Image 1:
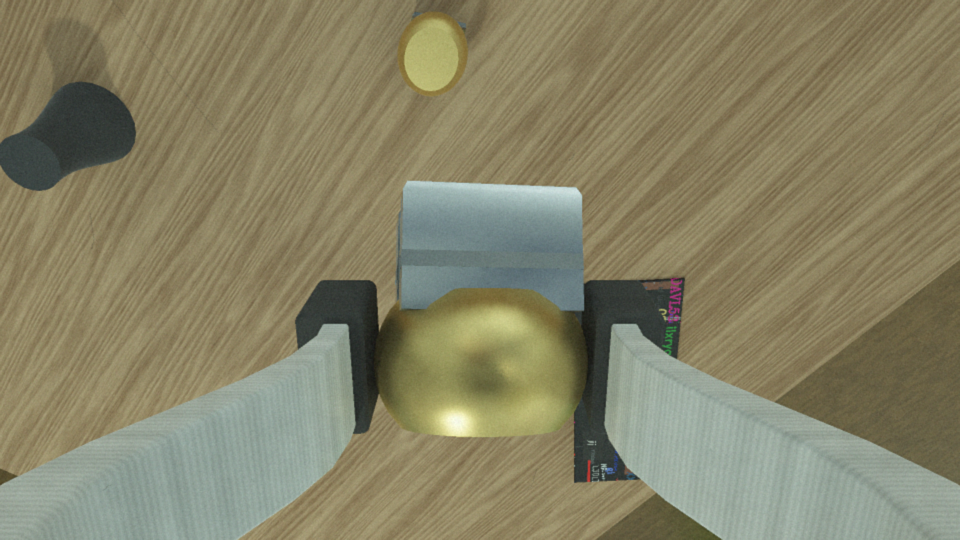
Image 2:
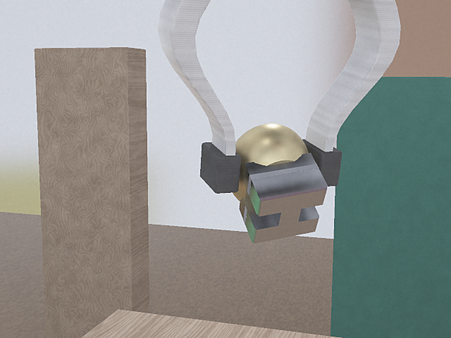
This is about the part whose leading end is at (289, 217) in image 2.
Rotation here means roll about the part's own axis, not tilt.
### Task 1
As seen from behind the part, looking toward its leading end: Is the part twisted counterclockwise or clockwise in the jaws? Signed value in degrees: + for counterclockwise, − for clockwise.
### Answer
-9.1

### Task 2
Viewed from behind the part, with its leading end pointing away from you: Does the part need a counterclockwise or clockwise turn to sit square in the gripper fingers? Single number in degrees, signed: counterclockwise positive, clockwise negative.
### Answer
9.1

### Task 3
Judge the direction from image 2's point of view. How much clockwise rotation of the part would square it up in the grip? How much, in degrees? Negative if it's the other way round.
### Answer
9.1
